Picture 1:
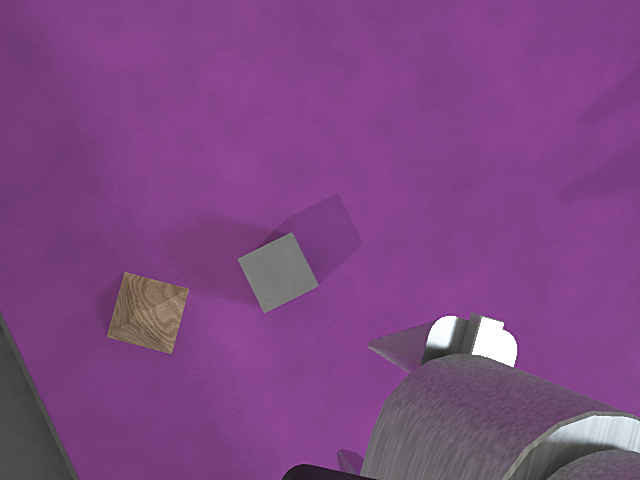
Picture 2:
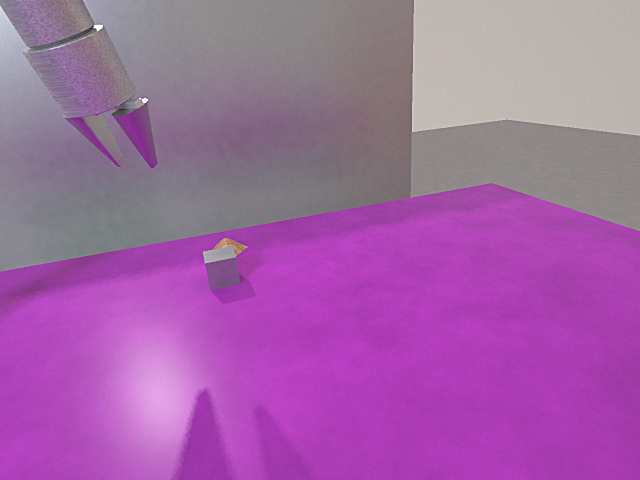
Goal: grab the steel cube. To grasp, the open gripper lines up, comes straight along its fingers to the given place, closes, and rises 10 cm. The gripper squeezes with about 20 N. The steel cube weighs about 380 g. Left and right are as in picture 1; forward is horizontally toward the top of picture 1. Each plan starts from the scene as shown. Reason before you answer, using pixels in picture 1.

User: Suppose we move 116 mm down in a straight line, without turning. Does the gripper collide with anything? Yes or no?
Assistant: Path of the gripper's tip: (361, 399) to (348, 358)
Height above the table: 158 mm to 42 mm
Nothing is in the way.
Answer: No

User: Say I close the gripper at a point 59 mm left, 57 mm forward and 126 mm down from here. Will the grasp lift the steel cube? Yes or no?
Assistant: Open fingertips: (242, 294) and (261, 228)
Their height above the table: 31 mm
Way in: clear.
The fingers overlap it by 7 mm from their tips.
They meet a corner or a slope.
That's too steep for friction to hold.
Answer: No
